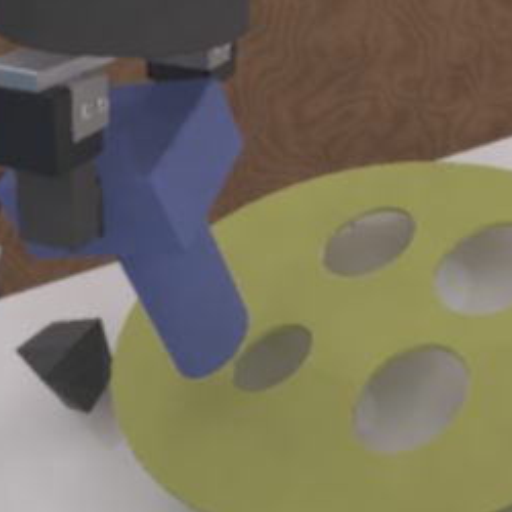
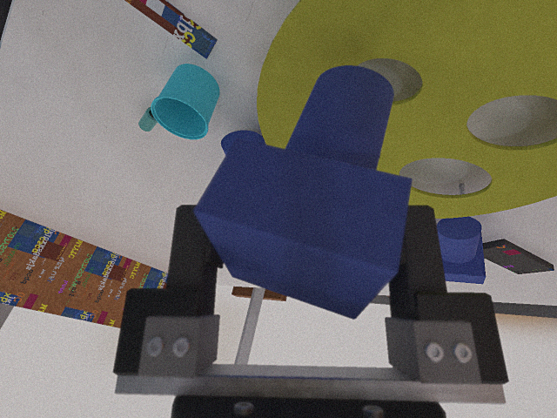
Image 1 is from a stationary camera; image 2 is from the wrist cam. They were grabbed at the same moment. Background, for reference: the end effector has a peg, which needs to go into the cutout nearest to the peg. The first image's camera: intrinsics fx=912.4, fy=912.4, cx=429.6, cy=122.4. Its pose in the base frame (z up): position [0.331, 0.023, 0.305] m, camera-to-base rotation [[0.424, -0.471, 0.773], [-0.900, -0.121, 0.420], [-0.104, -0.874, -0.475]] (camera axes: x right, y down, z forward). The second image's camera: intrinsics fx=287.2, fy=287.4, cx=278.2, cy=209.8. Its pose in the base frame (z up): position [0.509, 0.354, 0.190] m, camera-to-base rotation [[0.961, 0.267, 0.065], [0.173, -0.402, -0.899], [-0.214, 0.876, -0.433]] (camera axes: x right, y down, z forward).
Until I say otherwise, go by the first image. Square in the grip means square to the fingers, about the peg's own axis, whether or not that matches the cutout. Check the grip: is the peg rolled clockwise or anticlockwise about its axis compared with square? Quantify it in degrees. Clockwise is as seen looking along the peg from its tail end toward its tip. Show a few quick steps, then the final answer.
Across its tip, its midline runs from [180, 337] to [245, 337]
Square in the fingers, that would run from [180, 337] to [244, 338]
So it's rolled about 1° anticlockwise
=> 1° anticlockwise
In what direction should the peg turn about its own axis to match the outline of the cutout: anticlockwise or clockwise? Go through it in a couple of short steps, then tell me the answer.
Across its tip, its midline runs from [180, 337] to [245, 337]
Matched to the cutout, that would run from [184, 330] to [241, 344]
So it's rolled about 14° anticlockwise
=> Clockwise
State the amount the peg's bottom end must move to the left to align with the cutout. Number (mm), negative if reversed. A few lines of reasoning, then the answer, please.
Tip at [212, 337], cutout at [272, 356]
Gap along the axis ≈ 26.6 mm
Pushed straight in, it lands at [226, 385]
Its miss has a component of 52.0 px to the left
Scale that way ≈ 2.41 px/mm
Offset = 52.0 / 2.41 = 21.6 mm
=> -21.6
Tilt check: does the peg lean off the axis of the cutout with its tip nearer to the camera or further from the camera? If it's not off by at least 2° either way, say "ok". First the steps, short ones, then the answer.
If it were straight, the peg would be seen about 52° from end-on
It's seen about 48° from end-on
Its tail end leans 52 - 48 = 4° nearer to the camera, so its tip points further from the camera
=> Further
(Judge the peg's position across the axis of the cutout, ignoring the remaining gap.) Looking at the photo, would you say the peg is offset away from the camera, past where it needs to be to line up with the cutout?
No
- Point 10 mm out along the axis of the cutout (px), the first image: [267, 338]
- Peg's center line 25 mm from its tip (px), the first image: [191, 294]
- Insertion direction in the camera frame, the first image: [0.10, 0.87, 0.48]
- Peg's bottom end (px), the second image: [353, 92]
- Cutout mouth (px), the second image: [385, 83]
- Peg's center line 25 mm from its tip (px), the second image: [342, 123]
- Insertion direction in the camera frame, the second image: [0.21, -0.88, 0.43]
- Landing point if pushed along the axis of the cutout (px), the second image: [357, 59]
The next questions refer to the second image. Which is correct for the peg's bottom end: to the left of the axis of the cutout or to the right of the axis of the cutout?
Left
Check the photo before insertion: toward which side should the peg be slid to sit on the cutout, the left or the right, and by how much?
The right, 17.0 mm
